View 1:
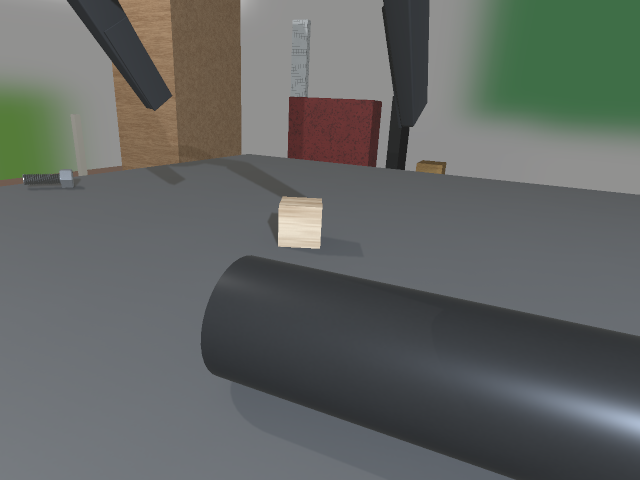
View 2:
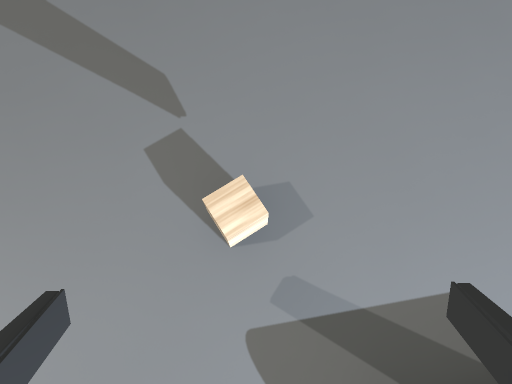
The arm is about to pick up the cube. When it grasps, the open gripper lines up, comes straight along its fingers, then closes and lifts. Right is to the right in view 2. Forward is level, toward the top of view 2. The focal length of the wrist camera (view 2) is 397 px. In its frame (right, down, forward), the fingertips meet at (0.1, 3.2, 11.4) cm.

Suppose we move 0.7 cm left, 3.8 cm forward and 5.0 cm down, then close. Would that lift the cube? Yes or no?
Yes

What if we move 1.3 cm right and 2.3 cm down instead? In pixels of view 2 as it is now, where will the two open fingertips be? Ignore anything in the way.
(137, 308) and (455, 302)
